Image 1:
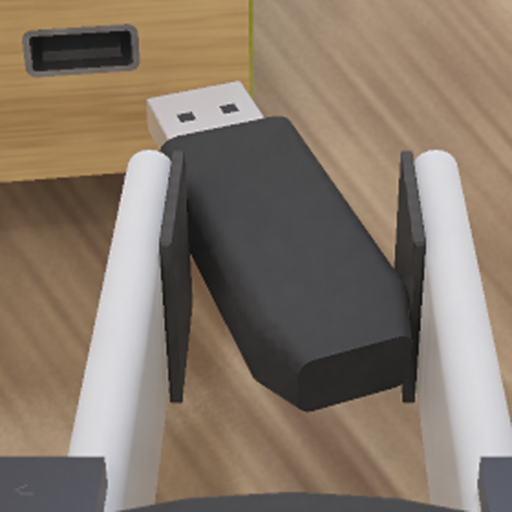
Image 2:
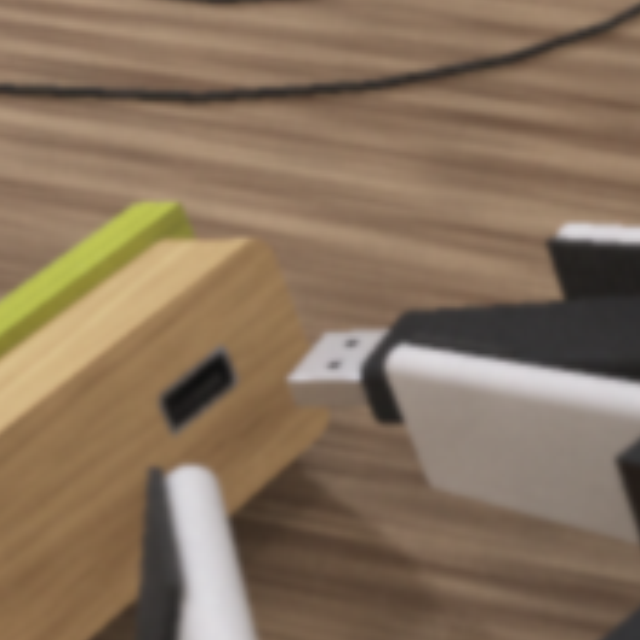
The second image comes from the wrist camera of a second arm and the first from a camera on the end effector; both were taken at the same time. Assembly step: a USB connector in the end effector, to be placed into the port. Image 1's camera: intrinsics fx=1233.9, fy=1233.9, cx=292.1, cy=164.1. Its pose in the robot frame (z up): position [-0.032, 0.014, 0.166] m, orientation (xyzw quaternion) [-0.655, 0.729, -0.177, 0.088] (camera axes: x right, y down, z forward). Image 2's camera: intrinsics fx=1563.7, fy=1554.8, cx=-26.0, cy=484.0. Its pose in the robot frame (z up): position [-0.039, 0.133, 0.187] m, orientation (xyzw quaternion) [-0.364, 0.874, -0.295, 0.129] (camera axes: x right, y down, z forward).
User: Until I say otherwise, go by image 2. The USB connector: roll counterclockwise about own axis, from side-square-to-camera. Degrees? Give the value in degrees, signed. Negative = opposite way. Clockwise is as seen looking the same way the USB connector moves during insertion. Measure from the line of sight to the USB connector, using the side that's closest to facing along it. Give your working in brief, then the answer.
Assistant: Across its leading end, its midline runs from (305, 355) to (315, 383)
Square to the camera, that would run from (310, 353) to (311, 386)
So it's rolled about 32° counterclockwise
So: 32
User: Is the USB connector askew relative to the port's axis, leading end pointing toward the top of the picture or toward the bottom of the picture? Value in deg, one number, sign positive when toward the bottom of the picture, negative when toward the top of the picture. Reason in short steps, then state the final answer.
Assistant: Leading end at (310, 369)
30 mm back along its center line: (524, 362)
If it were straight, that would be at (498, 384)
The difference has a component of 25.1 px toward the top of the picture
At about 8.3 px/mm, that's 25.1 / 8.3 = 3.0 mm
Its rear end leans asin(3.0 / 30) = 6° that way, so its leading end points toward the bottom of the picture
So: 6
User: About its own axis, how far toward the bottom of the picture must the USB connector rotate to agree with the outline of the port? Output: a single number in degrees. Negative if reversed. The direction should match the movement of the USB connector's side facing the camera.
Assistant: -1
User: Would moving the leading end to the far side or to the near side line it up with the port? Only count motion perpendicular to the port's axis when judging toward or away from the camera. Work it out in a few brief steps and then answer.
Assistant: Image 2: leading end at (310, 369), port at (198, 390)
Image 1: leading end at (193, 104), port at (81, 50)
Let g be the gap along the axis, d the offset away from image 2's camera, and s the offset downward in image 2
s ≈ -4.1 mm
In image 2 it looks 14.6 mm out along the axis: 0.69 g + 0.73 d + 0.01 s = 14.6
In image 1 it looks 13.2 mm across the axis (right is positive): 0.83 d - 0.55 s = 13.2
Solving: g = 7.3 mm, d = 13.2 mm
So: near side
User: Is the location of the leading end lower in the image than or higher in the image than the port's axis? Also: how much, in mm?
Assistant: higher, 4.1 mm
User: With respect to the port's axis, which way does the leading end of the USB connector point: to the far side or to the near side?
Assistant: near side
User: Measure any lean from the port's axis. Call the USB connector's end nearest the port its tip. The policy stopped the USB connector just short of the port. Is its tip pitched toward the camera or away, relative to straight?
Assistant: Its tip is pitched toward the camera.
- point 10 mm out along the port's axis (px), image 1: (83, 91)
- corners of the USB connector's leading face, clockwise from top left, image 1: (145, 98), (240, 79), (240, 110), (147, 129)
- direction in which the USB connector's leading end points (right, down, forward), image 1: [-0.36, -0.54, 0.76]
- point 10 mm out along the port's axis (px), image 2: (251, 395)
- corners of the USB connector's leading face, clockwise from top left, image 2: (325, 332), (335, 359), (295, 408), (285, 379)
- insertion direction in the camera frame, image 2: [-0.57, -0.12, 0.81]
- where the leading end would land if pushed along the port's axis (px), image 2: (270, 366)
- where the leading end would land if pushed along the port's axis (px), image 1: (188, 74)
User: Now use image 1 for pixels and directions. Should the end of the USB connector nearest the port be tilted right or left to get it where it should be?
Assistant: right
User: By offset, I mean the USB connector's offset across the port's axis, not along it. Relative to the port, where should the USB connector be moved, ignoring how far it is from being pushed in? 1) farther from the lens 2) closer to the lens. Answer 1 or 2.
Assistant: 2
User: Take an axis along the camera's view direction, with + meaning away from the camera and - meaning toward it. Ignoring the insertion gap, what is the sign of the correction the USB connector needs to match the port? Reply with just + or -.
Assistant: -
